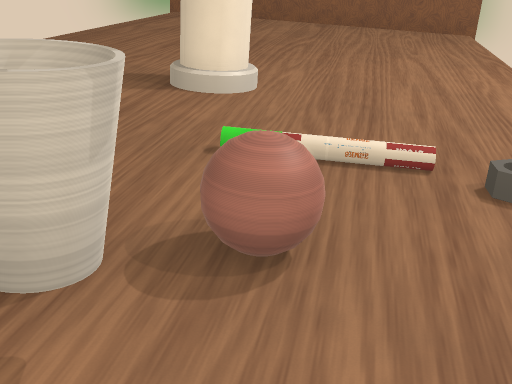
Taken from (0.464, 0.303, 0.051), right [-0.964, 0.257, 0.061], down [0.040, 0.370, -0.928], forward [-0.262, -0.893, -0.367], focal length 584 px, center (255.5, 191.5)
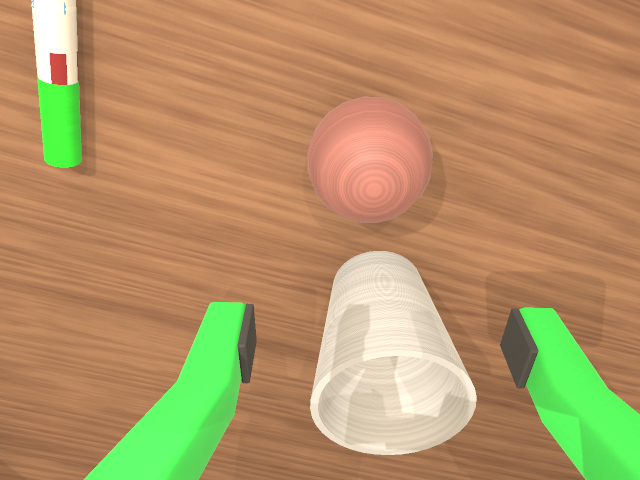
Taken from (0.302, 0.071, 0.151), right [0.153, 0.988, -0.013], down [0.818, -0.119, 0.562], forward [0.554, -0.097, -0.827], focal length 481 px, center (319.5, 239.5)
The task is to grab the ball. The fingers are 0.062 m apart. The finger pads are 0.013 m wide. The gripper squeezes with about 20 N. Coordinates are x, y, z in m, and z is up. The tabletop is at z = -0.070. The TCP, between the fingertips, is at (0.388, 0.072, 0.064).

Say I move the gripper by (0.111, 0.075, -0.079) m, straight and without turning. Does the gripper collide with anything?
Yes.

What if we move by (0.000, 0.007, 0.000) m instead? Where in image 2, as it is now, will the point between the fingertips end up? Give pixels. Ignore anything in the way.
(409, 320)

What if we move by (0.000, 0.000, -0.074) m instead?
(362, 185)

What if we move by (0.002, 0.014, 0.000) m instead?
(436, 324)
